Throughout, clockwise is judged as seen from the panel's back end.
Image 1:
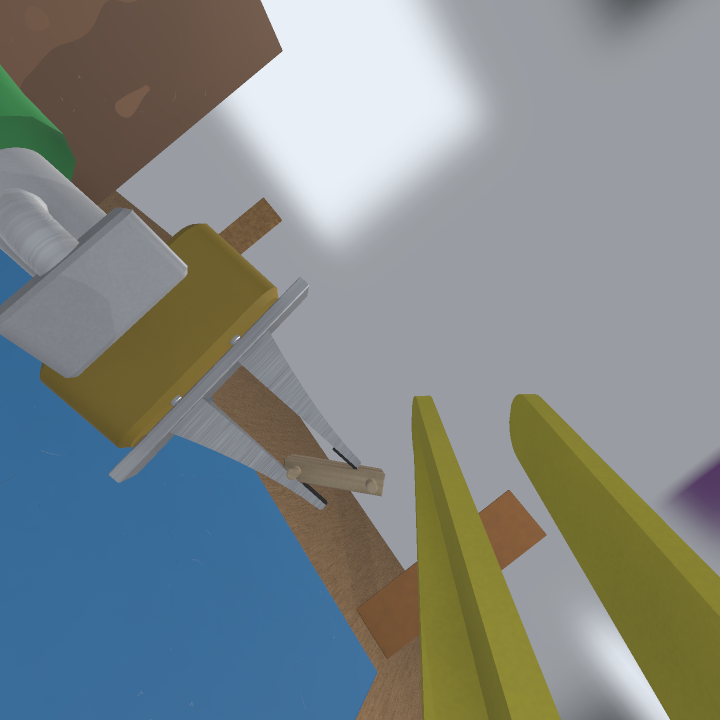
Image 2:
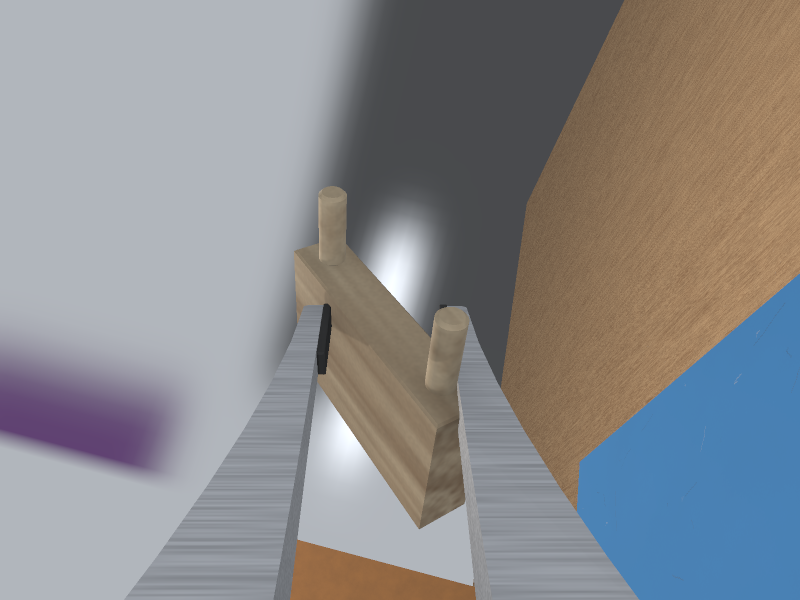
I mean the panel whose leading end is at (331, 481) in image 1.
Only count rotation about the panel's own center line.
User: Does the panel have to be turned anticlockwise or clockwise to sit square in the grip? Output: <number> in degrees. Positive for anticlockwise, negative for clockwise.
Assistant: 31.8

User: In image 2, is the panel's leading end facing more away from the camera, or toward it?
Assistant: toward
